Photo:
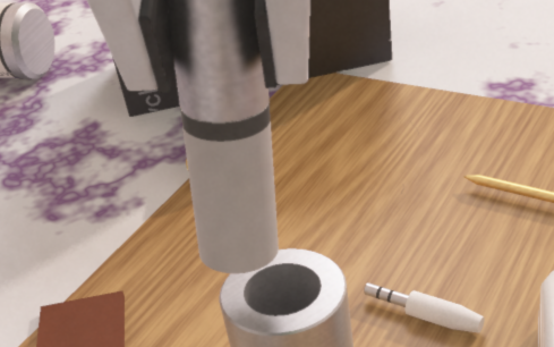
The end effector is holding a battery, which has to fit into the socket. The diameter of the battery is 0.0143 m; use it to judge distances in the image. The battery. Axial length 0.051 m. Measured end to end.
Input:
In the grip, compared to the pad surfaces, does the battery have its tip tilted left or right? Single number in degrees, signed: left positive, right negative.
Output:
2

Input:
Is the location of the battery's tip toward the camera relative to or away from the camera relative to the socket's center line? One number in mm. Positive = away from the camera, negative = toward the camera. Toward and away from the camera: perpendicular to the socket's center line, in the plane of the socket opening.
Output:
1

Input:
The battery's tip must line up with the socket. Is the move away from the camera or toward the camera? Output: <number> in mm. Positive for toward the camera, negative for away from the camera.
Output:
1

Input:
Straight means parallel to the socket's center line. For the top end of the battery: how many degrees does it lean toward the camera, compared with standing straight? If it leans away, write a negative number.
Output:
-4°

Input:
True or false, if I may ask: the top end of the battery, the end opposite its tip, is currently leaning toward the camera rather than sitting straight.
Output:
False

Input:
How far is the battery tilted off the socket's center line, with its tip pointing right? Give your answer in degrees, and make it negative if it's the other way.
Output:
-5

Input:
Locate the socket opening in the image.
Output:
(282, 288)

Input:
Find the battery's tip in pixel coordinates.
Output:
(239, 252)

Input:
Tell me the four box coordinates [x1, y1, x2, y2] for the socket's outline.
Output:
[243, 263, 321, 315]

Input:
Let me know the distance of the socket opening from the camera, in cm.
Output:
16.4 cm

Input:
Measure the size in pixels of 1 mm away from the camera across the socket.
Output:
3.5

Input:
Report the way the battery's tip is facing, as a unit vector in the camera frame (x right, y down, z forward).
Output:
[0.02, 0.80, 0.60]

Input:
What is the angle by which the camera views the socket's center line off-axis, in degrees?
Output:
49°

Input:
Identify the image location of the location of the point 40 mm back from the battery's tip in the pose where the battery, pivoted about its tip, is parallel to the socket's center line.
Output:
(195, 48)

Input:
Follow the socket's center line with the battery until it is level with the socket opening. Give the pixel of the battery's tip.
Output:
(247, 290)

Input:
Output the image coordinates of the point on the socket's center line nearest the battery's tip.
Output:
(275, 250)
